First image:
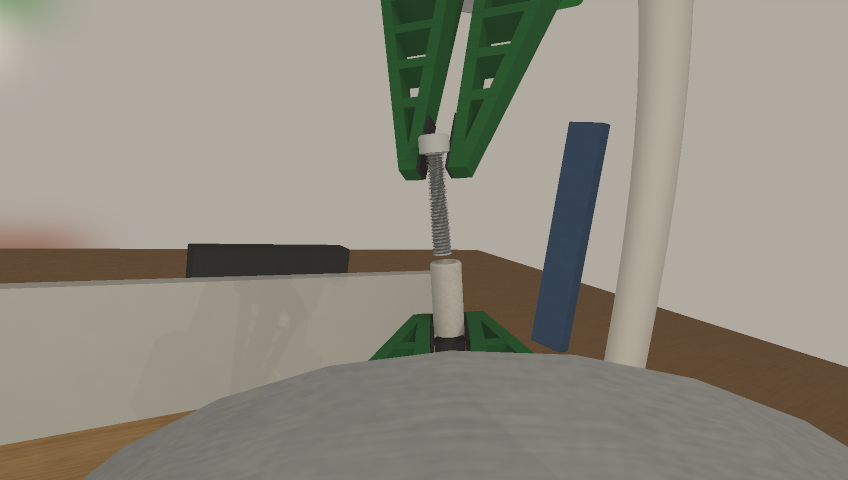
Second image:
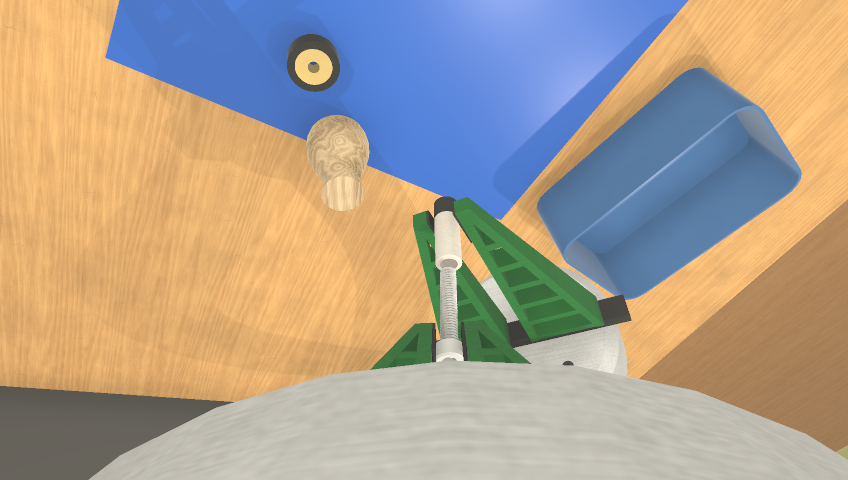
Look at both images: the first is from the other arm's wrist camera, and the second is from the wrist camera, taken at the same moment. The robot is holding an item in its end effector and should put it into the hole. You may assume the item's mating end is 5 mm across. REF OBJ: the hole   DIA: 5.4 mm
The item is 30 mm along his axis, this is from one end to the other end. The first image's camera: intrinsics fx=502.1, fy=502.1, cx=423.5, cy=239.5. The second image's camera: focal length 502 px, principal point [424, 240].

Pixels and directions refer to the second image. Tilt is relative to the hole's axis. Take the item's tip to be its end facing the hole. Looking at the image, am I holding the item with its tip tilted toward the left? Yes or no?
No

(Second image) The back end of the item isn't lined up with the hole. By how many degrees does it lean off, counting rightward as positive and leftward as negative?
-1.6°

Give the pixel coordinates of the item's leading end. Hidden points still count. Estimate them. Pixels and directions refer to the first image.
[442, 254]

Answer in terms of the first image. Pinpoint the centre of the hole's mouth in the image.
[445, 261]

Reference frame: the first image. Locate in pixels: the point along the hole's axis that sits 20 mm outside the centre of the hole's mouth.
[441, 184]

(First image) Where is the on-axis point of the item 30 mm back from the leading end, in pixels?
[433, 136]

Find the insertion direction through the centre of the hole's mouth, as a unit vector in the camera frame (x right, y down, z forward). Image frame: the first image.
[0.06, 0.99, 0.14]

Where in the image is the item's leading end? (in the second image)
[448, 271]

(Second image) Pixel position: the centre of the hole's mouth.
[448, 264]

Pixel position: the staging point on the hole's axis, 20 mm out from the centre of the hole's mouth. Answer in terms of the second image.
[451, 320]

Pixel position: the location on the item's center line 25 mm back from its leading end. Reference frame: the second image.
[449, 343]

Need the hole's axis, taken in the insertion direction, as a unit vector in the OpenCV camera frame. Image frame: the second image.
[-0.01, -0.73, 0.68]

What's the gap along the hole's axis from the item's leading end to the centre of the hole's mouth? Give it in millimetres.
2 mm

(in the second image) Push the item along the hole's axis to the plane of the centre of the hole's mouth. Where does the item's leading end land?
[447, 266]

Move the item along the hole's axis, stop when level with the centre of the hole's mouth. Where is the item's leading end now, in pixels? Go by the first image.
[442, 262]

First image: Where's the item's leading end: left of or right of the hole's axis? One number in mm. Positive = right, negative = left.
-1

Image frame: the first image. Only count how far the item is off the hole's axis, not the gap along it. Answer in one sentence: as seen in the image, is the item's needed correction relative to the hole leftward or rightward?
Its needed correction is rightward.
